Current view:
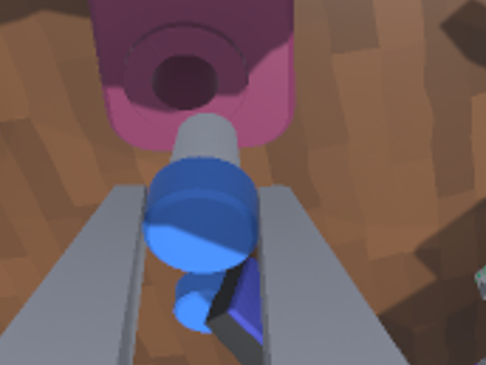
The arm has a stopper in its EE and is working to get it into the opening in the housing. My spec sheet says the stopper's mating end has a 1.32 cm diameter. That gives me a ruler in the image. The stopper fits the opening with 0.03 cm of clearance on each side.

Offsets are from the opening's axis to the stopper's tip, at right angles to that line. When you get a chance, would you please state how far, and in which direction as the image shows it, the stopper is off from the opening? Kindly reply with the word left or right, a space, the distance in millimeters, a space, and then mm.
right 4.8 mm
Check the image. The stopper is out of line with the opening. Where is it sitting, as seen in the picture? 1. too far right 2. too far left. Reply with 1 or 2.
1
